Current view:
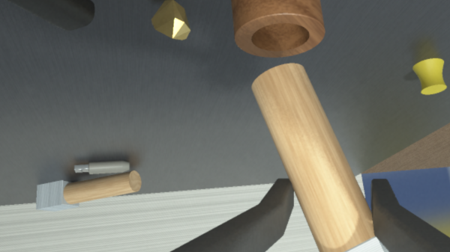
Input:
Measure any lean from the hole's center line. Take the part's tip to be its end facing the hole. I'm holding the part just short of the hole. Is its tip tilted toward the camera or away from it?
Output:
Away from the camera.
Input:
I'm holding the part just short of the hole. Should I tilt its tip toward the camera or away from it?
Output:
Toward the camera.
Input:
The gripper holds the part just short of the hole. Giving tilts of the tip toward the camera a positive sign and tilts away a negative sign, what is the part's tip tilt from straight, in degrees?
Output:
-4°
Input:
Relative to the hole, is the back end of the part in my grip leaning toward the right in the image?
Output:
Yes
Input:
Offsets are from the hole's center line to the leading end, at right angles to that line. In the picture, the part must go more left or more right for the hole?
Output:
More right
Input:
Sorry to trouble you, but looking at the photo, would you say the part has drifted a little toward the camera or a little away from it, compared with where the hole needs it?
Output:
toward
